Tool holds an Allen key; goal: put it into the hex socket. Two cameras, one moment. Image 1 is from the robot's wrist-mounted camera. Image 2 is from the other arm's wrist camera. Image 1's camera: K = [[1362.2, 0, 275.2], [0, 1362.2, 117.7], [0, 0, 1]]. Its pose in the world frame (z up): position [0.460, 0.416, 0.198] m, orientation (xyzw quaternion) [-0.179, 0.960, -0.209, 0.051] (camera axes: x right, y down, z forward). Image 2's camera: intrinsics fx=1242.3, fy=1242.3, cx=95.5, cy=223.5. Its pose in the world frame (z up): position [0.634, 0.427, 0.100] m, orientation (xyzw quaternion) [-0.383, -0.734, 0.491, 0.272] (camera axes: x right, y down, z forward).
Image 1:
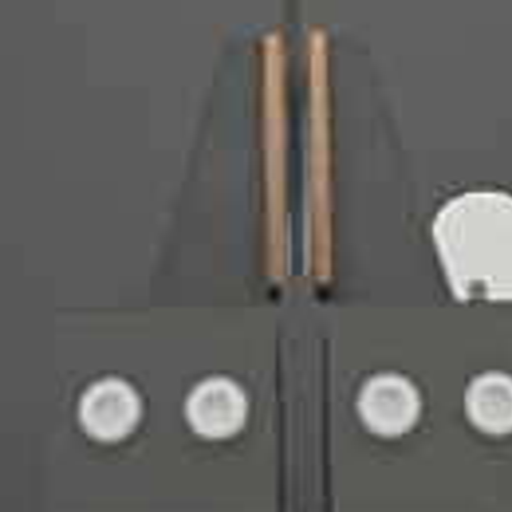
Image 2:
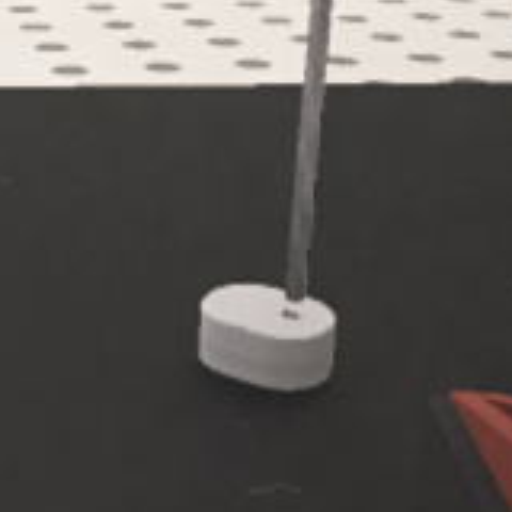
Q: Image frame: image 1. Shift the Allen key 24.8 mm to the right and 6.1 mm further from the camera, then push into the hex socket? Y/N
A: No. Twist the Allen key 15° clockwise, as seen from its top. Then make that move, and push it straight in.
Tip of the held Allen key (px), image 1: (299, 267)
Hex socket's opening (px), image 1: (477, 291)
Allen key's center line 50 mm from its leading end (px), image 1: (295, 107)
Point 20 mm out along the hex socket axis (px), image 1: (494, 244)
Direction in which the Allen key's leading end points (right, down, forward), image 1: [0.02, 0.42, 0.91]
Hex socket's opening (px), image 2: (292, 314)
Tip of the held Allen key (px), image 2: (294, 299)
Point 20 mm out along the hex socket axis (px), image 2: (302, 202)
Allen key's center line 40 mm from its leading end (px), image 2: (319, 24)
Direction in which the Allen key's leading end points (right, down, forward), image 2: [-0.02, 0.93, 0.37]
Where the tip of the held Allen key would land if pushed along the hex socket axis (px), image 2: (286, 388)
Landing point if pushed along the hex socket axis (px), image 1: (300, 299)
